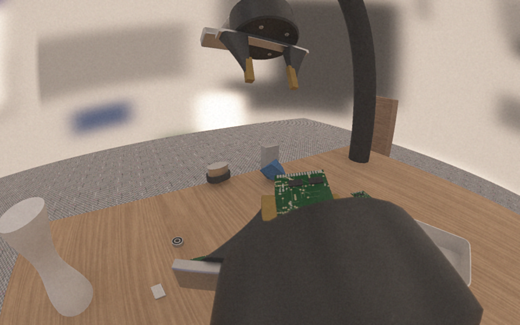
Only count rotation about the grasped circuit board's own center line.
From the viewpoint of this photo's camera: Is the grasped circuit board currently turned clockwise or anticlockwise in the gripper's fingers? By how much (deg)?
9.7° anticlockwise
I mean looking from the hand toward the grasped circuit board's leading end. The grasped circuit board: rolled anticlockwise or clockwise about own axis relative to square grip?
anticlockwise
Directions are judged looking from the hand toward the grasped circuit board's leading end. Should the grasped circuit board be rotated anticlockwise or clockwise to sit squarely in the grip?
clockwise
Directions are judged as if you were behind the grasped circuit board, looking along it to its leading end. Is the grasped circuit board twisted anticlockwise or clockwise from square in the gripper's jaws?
anticlockwise
